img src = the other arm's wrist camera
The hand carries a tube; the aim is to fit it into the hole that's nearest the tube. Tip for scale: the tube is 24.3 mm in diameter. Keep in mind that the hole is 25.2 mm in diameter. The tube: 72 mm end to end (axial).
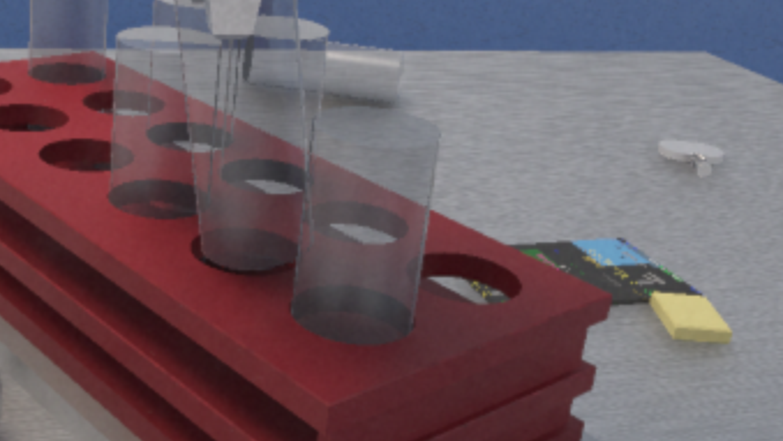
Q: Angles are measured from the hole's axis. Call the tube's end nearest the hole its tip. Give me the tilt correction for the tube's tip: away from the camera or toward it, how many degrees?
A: Toward the camera, 2°

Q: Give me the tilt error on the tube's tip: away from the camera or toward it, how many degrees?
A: Away from the camera, 2°

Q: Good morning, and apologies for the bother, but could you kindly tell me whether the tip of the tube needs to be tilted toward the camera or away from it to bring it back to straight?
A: Toward

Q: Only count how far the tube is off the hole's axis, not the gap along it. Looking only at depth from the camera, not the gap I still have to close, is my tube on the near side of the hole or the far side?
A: It's on the near side.

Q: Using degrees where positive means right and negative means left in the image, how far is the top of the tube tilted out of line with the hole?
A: -10°

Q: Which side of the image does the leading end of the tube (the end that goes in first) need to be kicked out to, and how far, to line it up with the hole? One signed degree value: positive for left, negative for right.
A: 10°

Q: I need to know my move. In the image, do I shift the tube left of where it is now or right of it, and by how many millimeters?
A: Left of it, 2 mm

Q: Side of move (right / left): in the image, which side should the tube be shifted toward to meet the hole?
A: Left

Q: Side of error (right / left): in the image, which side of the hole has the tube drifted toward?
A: Right
